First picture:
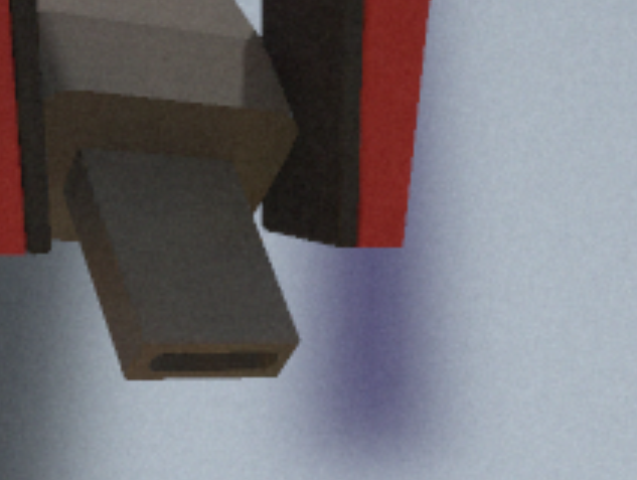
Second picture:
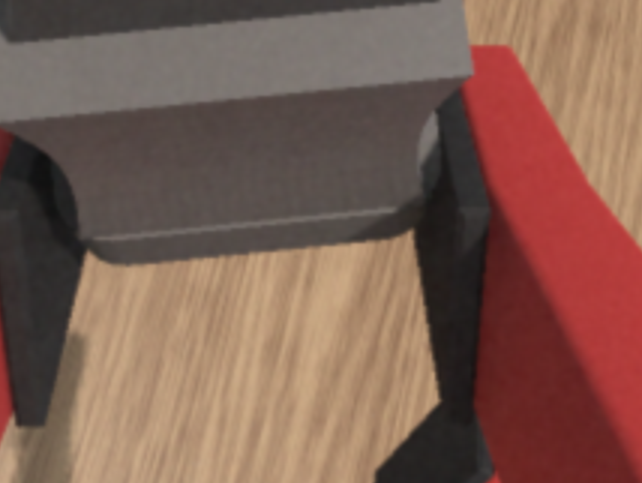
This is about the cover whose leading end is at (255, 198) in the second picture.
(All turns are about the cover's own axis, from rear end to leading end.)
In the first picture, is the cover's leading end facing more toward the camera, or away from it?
toward

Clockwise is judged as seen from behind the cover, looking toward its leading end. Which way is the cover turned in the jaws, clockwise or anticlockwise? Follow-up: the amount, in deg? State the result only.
anticlockwise, 5°

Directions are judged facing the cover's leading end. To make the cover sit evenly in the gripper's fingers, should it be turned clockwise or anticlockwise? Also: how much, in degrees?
anticlockwise, 5°

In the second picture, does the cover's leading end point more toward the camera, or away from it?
away

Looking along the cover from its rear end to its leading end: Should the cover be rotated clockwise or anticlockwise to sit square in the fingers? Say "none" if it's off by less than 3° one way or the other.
clockwise
